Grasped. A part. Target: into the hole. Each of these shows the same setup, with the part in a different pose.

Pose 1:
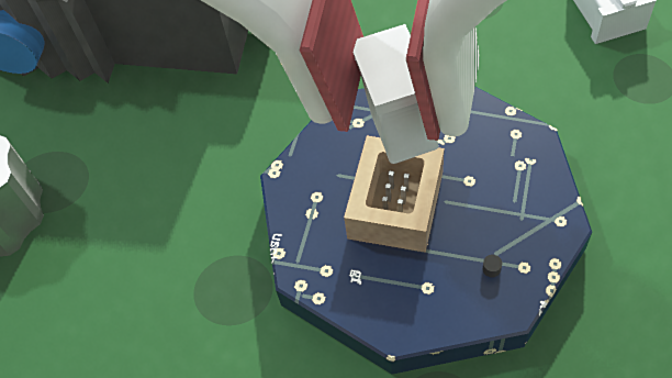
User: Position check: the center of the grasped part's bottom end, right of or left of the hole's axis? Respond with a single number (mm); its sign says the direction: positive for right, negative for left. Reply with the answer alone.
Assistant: +1.6
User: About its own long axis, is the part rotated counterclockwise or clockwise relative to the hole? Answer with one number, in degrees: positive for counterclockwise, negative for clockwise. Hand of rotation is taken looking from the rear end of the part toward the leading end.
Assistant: +29
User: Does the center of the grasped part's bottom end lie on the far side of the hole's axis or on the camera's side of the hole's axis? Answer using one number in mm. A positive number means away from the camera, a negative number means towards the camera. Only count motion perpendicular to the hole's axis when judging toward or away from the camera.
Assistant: +1.0
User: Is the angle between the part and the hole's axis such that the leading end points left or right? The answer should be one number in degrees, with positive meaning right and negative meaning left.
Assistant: +7
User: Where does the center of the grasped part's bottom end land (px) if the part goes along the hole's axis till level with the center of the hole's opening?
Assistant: (405, 176)
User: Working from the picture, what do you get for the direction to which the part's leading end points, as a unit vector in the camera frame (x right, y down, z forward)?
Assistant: [0.05, 0.50, 0.87]
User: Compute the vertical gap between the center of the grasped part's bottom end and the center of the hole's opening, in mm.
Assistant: 12.3 mm

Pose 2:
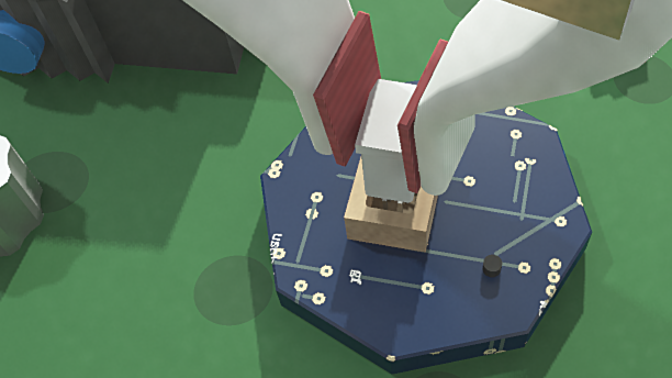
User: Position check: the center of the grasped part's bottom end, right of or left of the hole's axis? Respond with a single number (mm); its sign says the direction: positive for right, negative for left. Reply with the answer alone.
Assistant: 0.0
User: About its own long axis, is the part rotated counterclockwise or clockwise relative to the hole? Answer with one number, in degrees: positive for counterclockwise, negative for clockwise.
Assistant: 0
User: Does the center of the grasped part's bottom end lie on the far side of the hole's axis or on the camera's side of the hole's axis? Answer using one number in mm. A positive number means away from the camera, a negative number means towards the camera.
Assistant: 0.0
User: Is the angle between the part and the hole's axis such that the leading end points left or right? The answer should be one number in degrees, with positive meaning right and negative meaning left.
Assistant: 0
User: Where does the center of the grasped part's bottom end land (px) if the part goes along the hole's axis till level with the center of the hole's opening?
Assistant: (395, 182)
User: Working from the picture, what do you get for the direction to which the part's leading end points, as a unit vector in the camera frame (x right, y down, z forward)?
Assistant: [-0.07, 0.49, 0.87]
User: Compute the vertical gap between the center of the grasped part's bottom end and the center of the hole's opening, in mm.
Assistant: 2.8 mm
